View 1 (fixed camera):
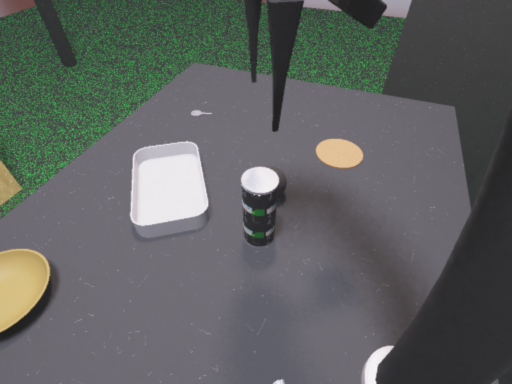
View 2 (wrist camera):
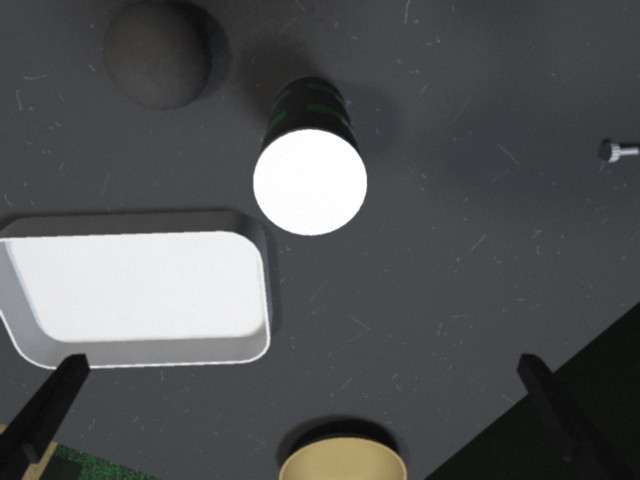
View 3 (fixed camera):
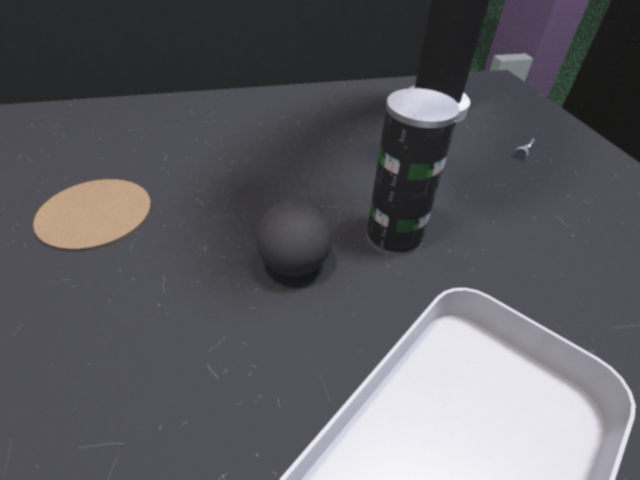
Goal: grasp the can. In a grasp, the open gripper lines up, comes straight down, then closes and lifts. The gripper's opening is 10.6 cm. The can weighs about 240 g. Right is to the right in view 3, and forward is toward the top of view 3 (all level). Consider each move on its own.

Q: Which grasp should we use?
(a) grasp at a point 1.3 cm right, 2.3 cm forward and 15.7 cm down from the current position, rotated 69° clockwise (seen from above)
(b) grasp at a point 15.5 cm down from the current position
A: (b)

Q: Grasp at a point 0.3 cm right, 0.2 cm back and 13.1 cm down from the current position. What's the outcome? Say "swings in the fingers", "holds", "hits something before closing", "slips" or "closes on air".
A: holds

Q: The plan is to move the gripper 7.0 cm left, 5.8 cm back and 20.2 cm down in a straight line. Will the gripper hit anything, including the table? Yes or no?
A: Yes

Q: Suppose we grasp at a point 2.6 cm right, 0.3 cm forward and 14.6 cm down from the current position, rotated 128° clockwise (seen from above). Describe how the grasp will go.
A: It slips out as the fingers close.

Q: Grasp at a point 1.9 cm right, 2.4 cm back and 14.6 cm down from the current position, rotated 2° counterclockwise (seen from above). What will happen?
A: It slips out as the fingers close.

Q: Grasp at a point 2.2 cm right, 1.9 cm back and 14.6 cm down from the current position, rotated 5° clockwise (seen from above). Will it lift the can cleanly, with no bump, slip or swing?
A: No
